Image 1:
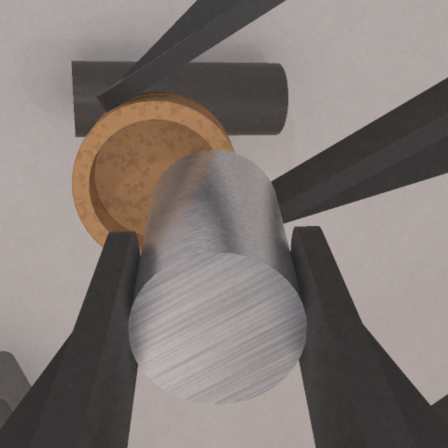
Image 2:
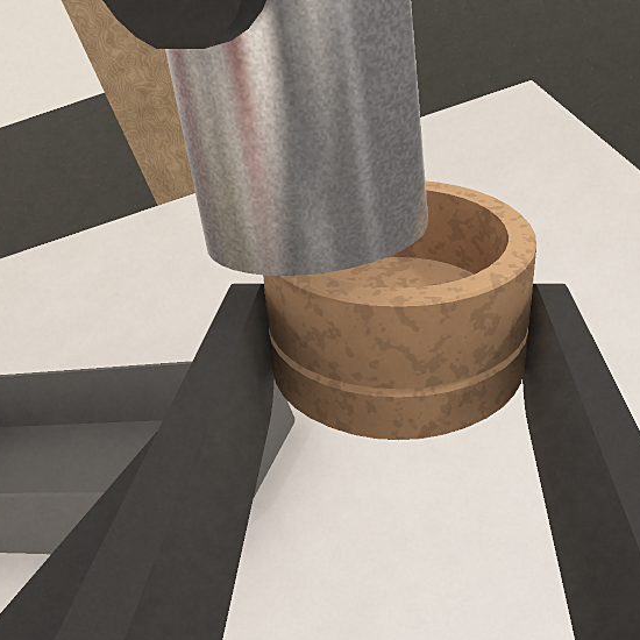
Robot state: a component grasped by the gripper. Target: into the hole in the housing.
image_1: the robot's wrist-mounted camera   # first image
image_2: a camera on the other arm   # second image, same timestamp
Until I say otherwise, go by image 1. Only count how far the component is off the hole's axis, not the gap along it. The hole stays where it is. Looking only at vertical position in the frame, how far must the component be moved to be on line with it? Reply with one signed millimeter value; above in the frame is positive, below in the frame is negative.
+4.8 mm
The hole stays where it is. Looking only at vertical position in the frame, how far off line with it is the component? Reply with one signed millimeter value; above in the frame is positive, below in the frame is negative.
-4.8 mm
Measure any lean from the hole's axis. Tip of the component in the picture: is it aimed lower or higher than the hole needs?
higher
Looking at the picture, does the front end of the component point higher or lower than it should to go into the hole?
higher
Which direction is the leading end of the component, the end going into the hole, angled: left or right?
right
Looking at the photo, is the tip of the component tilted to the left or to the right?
To the right.
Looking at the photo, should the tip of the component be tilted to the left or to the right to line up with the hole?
To the left.
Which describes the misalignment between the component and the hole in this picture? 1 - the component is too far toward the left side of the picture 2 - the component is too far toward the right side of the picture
2
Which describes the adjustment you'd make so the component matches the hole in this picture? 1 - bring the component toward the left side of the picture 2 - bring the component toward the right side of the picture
1
